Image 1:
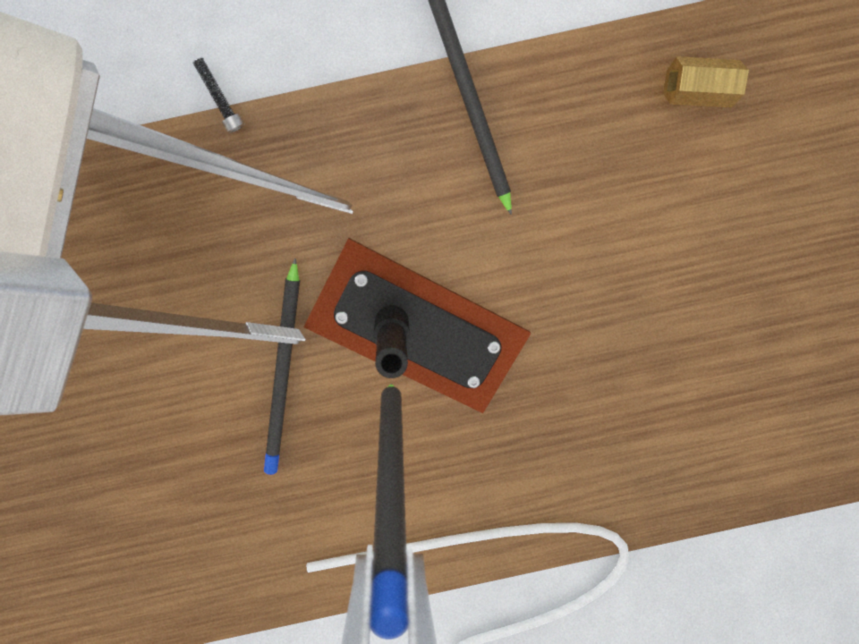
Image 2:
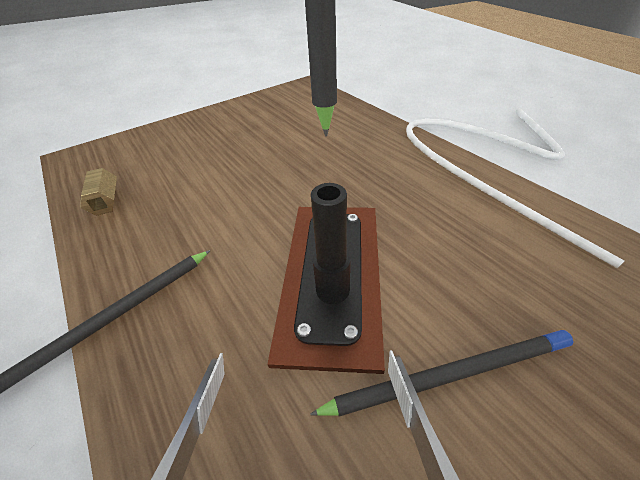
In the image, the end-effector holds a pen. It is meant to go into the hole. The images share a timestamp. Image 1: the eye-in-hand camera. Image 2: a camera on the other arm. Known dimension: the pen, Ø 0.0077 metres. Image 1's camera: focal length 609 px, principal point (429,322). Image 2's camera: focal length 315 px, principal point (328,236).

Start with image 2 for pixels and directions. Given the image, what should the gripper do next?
It's lined up and straight, so slide it straight in.

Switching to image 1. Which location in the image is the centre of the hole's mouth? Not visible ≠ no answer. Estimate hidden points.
(391,363)

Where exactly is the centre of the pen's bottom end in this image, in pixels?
(391,384)

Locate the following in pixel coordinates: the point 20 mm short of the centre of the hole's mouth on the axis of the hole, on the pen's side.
(391,380)

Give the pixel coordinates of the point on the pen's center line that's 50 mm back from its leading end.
(390,444)

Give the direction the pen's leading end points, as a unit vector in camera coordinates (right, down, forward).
[-0.06, -0.28, 0.96]

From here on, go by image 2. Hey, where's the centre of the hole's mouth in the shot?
(328,193)

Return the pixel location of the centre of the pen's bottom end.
(326,135)

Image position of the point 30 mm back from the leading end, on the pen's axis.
(321,31)

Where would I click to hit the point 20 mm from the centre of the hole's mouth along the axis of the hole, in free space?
(326,146)

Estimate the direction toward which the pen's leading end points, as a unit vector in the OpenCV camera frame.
[0.04, 0.69, 0.72]

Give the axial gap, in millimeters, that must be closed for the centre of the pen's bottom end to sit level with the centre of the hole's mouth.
24.0 mm

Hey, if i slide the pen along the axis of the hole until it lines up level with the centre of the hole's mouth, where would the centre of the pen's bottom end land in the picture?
(328,193)

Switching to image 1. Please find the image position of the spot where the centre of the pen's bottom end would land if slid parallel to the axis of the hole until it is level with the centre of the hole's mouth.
(391,363)
